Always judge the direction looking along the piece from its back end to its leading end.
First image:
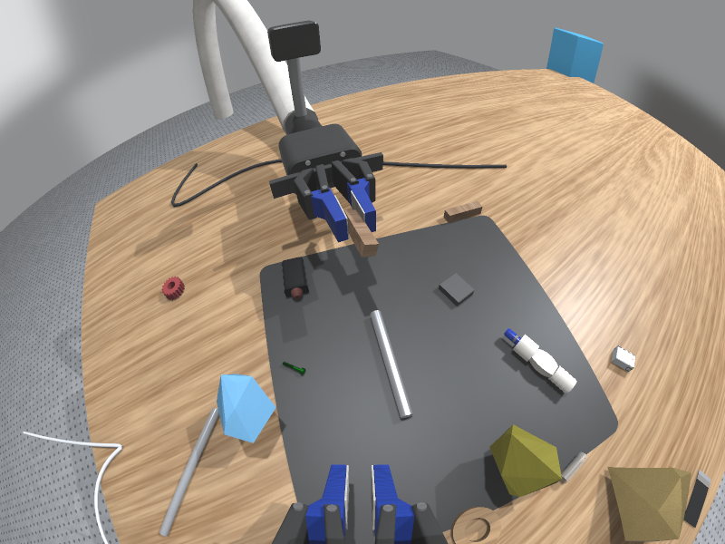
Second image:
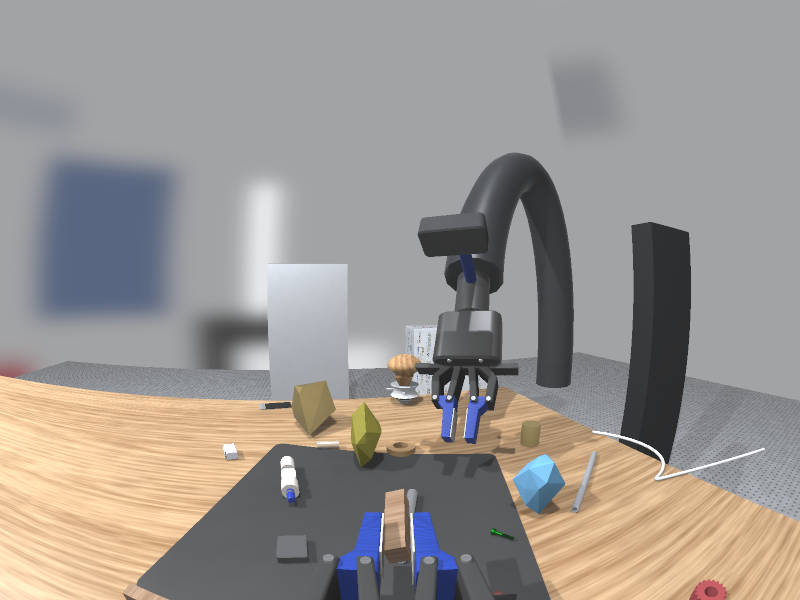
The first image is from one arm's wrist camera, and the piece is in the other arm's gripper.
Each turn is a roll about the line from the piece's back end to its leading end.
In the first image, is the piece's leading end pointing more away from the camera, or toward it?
toward

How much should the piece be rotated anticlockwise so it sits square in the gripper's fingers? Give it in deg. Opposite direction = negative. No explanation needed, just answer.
-16.7
